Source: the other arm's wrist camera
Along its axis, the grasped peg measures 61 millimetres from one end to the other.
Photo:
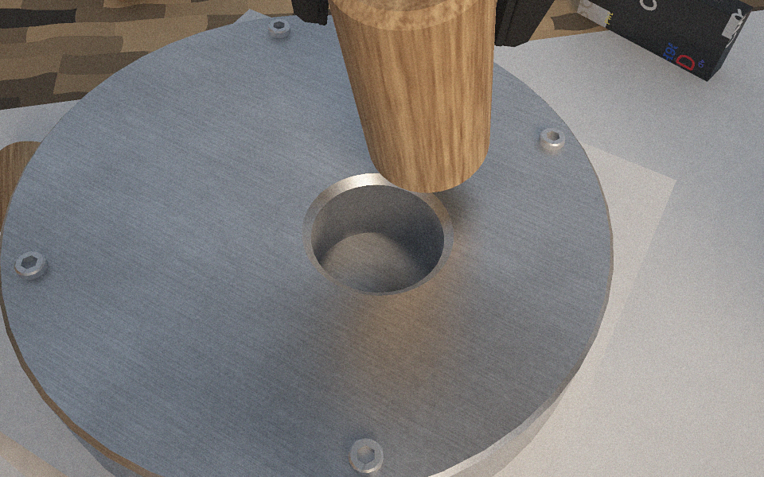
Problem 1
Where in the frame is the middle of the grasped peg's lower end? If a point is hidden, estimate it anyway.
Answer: (428, 142)
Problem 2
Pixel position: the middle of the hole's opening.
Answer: (378, 230)
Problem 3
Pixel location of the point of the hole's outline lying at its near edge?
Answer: (371, 287)
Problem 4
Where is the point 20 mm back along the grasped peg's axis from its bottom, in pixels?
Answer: (423, 94)
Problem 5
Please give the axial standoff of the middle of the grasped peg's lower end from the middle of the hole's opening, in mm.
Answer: 10
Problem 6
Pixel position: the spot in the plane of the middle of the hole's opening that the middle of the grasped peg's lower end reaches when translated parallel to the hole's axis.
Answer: (425, 169)
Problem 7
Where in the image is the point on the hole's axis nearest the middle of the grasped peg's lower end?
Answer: (379, 204)
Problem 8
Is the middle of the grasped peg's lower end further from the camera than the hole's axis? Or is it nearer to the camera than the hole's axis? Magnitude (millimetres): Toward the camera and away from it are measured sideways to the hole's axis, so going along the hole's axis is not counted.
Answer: 20 mm further
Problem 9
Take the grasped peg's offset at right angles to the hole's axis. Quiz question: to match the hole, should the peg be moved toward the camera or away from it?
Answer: Toward it
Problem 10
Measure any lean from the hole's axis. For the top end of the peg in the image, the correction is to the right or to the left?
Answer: right
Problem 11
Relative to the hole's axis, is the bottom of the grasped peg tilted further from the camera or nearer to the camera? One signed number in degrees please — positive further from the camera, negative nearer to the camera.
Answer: 14
